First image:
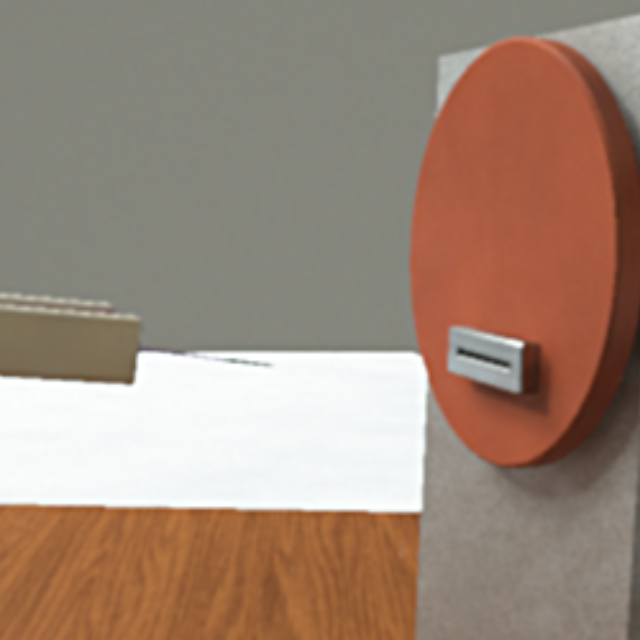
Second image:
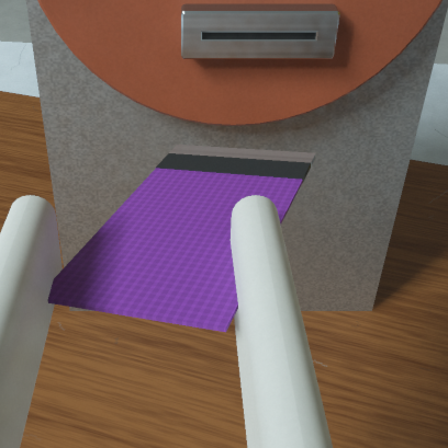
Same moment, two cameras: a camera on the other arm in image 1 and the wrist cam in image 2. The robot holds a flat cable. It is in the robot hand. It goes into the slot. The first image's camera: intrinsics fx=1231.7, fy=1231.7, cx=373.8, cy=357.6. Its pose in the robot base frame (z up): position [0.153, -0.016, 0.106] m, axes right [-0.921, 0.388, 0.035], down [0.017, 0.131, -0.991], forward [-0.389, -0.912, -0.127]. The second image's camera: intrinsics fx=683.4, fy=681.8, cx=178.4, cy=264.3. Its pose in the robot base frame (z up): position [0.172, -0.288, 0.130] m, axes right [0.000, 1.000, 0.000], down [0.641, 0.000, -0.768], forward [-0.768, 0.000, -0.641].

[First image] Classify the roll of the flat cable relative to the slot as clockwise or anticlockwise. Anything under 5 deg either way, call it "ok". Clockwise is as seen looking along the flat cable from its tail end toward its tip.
Anticlockwise
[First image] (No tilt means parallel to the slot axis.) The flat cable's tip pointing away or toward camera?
toward
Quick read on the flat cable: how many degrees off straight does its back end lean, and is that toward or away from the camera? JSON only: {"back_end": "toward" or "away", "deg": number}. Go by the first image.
{"back_end": "away", "deg": 20.5}
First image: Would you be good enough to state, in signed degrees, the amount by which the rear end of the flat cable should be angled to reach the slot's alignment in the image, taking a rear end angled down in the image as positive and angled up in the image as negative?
+7.7°
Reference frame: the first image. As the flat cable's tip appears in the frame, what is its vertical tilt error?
Tip tilted down
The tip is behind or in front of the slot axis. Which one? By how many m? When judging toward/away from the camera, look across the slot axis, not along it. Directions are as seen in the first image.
Behind, 0.0072 m
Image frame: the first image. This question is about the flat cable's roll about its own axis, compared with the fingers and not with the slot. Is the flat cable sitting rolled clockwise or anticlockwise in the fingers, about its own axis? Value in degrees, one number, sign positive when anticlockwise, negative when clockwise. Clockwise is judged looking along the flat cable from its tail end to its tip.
+5.9
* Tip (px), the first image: (272, 365)
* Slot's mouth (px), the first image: (482, 358)
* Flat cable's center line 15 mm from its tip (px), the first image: (205, 357)
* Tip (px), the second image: (243, 150)
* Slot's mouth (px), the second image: (259, 36)
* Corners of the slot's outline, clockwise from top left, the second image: (202, 32), (316, 32), (315, 39), (202, 39)
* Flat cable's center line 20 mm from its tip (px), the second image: (206, 202)
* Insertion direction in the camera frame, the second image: [0.00, -0.64, 0.77]
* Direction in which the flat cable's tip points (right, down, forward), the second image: [0.36, -0.53, 0.77]
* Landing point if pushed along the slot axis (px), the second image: (228, 42)
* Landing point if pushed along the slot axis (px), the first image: (468, 361)
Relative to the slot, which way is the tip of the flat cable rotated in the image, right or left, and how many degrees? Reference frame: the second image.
Right, 19.4 degrees
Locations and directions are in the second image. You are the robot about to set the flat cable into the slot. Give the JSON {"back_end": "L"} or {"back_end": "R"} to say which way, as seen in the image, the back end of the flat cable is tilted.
{"back_end": "L"}
